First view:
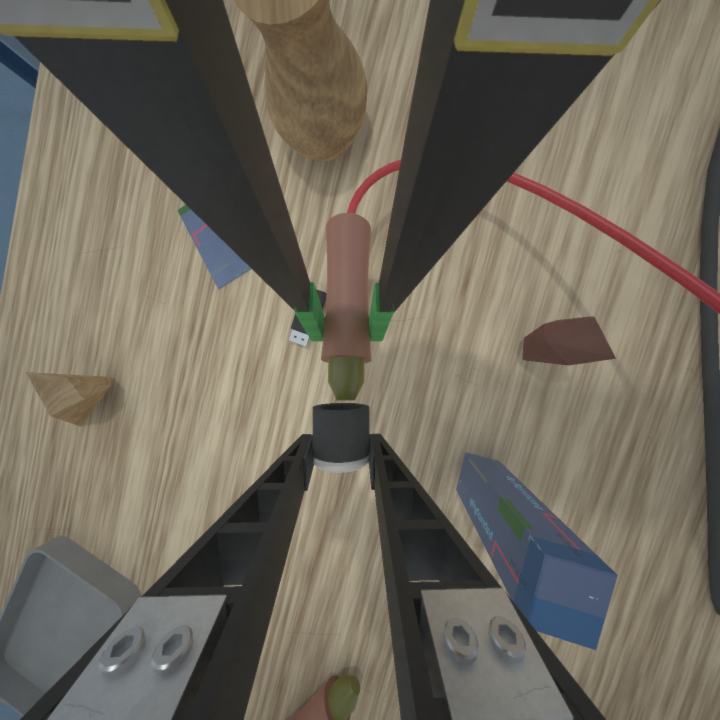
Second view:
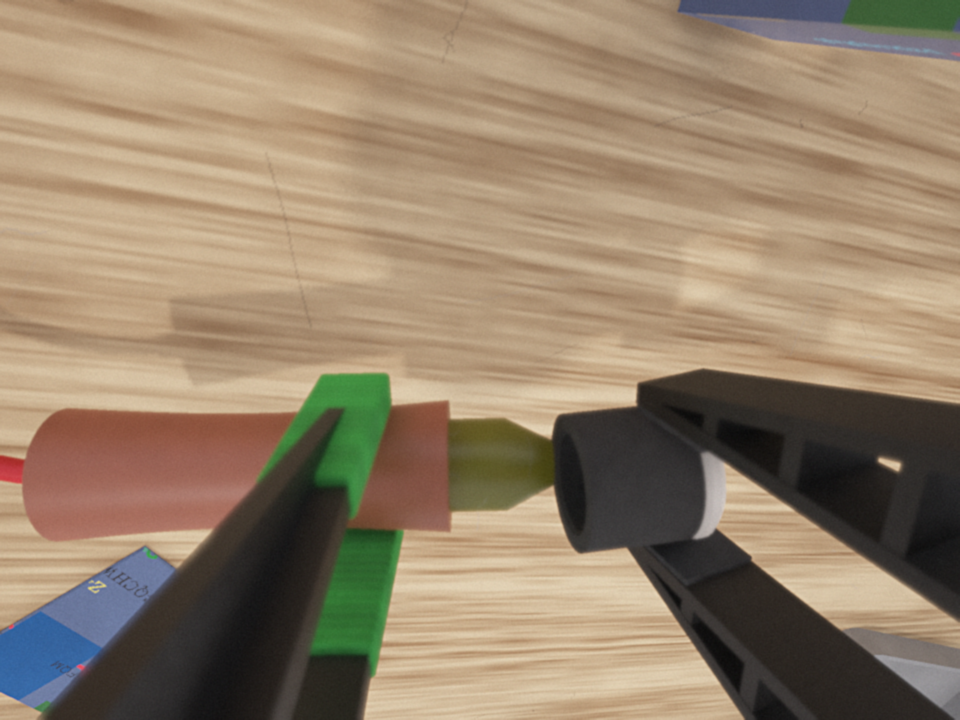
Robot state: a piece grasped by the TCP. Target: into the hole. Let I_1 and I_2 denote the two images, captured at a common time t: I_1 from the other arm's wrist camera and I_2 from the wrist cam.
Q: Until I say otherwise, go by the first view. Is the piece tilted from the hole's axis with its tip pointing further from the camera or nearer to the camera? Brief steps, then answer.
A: If it were straight, the piece would be seen about 83° from end-on
It's seen about 91° from end-on
Its rear end leans 91 - 83 = 8° further from the camera, so its tip points nearer to the camera
Answer: Nearer
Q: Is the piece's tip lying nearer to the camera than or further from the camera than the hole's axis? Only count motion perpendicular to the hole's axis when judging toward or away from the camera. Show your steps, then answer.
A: The first view: tip at (345, 400), hole at (341, 406)
The second view: tip at (551, 462), hole at (569, 482)
Let g be the gap along the axis, d the offset away from the first view's camera, and s the offset to the right in the first view
s ≈ 2.1 mm
In the first view it looks 3.0 mm out along the axis: 0.99 g + 0.15 d = 3.0
In the second view it looks -4.2 mm across the axis (down is positive): -0.53 d - 0.85 s = -4.2
Solving: g = 2.3 mm, d = 4.6 mm
Answer: Further
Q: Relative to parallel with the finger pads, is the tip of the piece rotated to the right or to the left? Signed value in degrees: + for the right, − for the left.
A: -1
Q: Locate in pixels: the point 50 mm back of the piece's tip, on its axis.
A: (347, 304)
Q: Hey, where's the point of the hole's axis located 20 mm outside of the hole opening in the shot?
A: (341, 364)
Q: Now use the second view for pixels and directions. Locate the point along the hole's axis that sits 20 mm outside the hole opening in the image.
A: (466, 494)
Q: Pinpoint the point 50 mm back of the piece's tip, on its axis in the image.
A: (297, 468)
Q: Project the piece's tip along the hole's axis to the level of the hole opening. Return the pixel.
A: (562, 461)
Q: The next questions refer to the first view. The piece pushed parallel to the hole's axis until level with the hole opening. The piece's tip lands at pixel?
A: (345, 405)
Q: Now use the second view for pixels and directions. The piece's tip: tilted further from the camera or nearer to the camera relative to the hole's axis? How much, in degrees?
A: Nearer, 7°
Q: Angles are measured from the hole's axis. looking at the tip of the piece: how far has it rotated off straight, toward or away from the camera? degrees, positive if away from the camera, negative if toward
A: -7°
